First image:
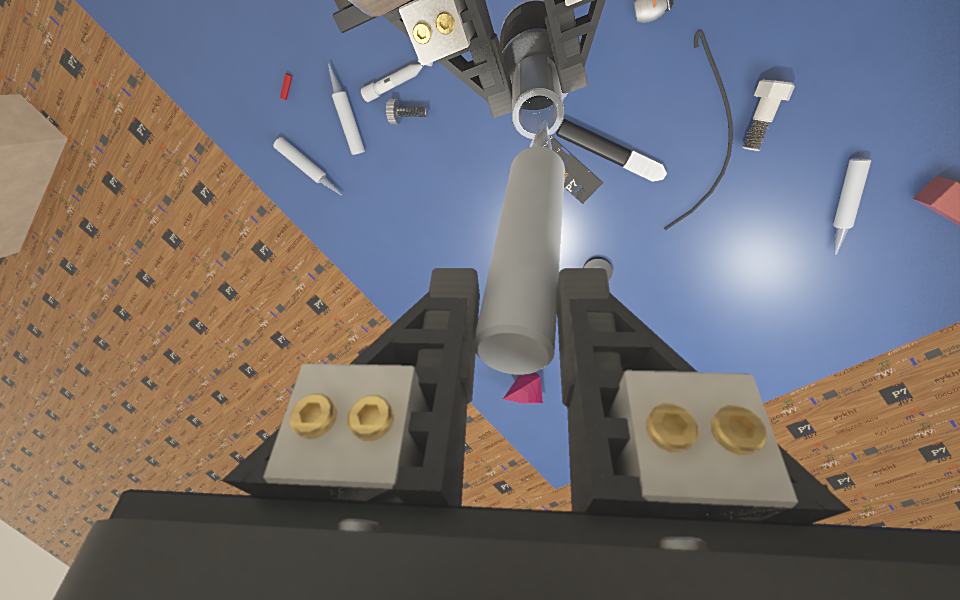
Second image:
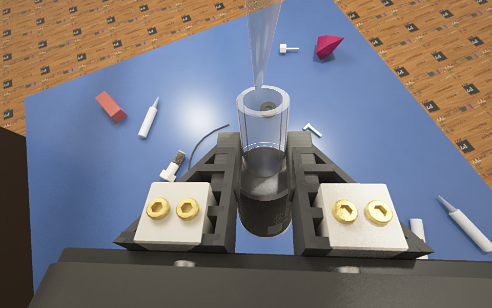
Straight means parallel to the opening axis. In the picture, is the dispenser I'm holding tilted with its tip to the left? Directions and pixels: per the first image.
No
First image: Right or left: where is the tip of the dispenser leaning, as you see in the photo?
right
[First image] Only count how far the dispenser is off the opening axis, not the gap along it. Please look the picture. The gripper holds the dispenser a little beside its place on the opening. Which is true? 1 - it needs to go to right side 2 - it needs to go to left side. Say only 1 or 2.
2
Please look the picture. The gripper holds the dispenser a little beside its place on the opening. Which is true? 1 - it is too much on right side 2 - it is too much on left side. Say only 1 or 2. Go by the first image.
1
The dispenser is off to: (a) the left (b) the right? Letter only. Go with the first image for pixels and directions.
b
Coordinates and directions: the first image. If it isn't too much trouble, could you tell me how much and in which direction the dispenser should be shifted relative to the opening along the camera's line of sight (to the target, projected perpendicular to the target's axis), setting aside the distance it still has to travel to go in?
1.7 mm toward the camera
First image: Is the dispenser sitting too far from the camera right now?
Yes
